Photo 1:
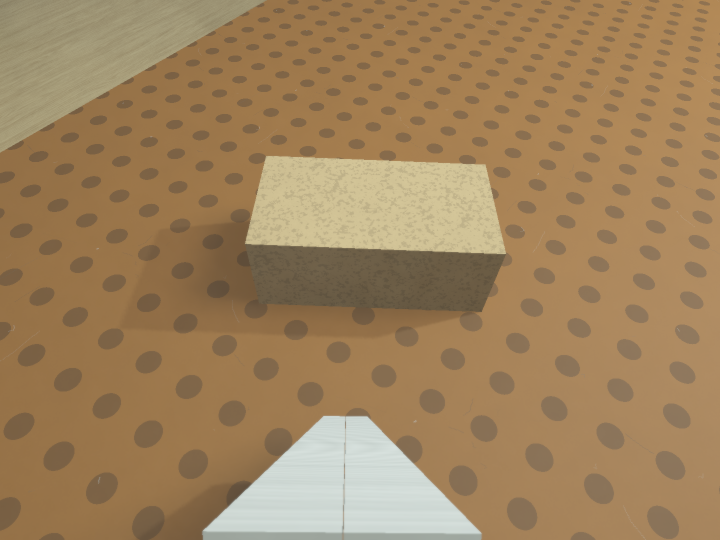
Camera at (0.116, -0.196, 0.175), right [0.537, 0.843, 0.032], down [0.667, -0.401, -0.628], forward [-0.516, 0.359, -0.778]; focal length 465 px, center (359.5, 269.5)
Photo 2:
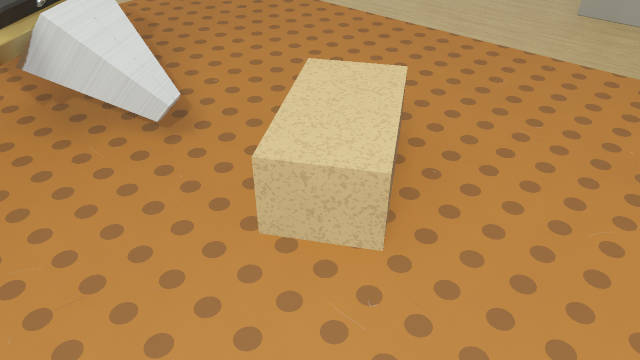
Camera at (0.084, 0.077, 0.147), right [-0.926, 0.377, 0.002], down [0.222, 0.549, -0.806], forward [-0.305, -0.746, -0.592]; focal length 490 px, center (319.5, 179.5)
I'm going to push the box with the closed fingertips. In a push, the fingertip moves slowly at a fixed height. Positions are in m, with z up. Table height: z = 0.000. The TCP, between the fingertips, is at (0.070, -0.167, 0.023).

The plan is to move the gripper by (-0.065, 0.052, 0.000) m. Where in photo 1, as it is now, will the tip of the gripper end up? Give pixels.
(369, 246)

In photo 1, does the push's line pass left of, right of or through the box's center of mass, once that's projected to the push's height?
Through it

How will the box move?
It slides along with almost no turn.
